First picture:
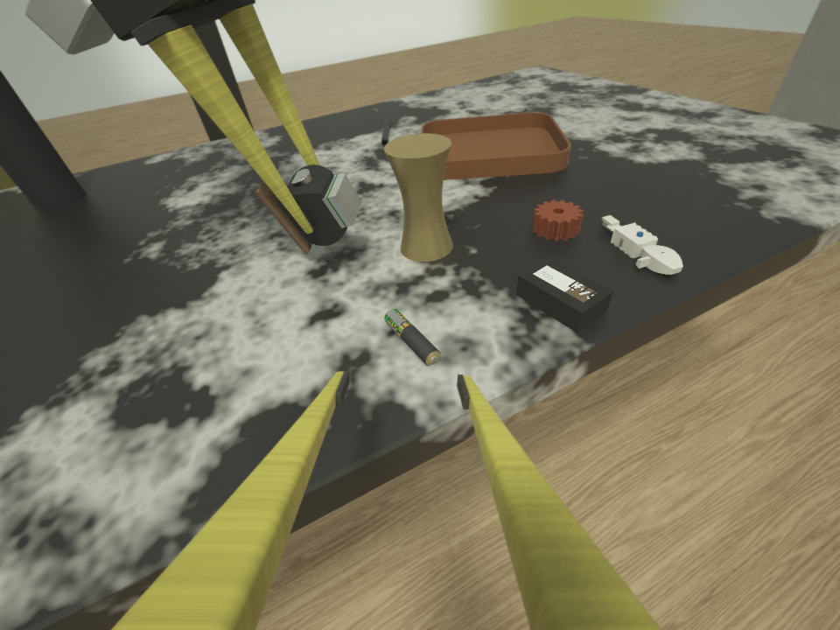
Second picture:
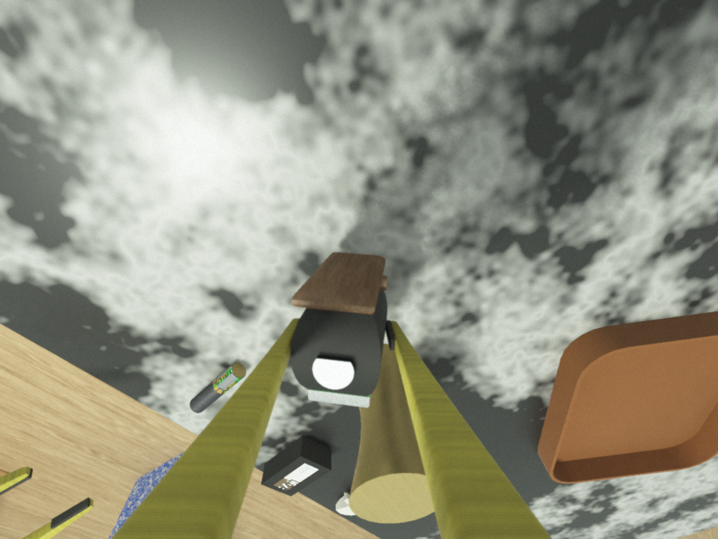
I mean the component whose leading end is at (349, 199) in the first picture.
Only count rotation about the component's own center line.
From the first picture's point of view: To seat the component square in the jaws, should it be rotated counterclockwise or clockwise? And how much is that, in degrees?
Clockwise, 9 degrees

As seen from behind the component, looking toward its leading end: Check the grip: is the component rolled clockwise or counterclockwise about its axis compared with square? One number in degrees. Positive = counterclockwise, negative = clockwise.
-9

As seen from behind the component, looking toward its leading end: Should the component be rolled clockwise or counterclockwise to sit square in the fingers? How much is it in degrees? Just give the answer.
Counterclockwise, 9 degrees
